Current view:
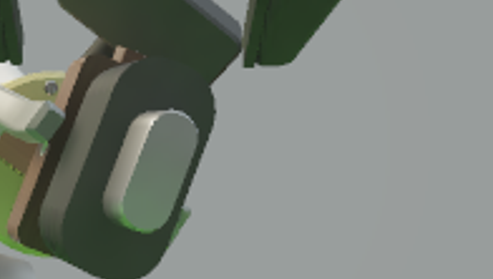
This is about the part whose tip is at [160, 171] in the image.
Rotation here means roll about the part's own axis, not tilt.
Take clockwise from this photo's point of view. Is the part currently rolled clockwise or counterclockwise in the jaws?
Counterclockwise

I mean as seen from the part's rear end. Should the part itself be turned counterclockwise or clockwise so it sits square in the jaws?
Counterclockwise
